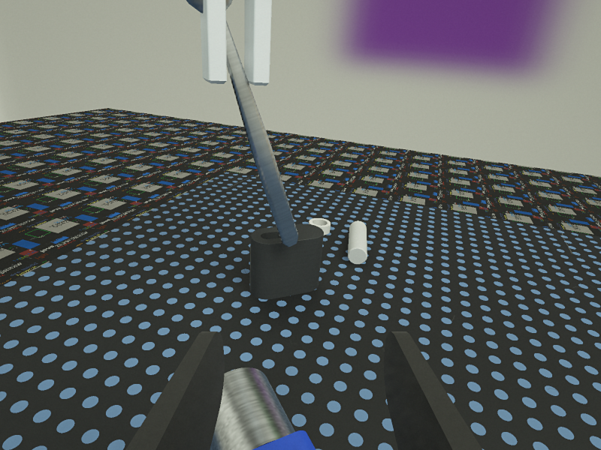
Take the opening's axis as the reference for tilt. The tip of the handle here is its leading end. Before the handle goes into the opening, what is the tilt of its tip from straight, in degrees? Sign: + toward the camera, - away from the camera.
-8.2°
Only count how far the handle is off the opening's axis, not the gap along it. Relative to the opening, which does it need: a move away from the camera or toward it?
away
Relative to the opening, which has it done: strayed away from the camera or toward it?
toward
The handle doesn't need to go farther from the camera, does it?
Yes, it does.
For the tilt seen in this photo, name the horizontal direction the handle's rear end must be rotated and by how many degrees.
Right, 17.9°
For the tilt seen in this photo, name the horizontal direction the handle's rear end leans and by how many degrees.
Left, 17.9°
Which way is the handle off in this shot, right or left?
It's off to the right.
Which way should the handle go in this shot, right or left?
It should go left.
